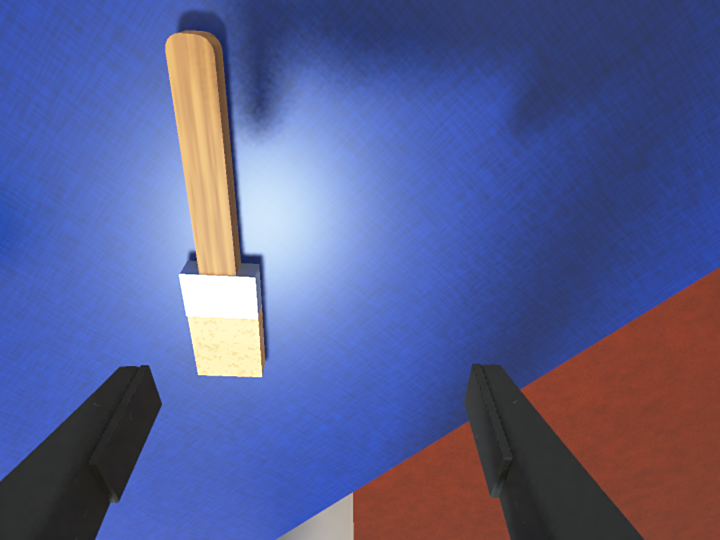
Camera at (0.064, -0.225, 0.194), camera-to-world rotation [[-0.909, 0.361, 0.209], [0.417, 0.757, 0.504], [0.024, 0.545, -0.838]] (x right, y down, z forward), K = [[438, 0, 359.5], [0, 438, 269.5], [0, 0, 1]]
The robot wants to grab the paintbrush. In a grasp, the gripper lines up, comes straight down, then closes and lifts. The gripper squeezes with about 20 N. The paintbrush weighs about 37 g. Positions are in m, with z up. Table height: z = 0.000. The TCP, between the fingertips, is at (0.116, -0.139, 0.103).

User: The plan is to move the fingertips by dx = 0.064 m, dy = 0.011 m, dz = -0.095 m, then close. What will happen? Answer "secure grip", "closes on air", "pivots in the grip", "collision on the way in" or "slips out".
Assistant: secure grip

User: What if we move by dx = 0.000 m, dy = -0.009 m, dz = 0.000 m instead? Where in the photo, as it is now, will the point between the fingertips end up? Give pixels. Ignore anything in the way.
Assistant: (299, 365)

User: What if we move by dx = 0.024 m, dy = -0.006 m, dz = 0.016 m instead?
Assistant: (221, 441)
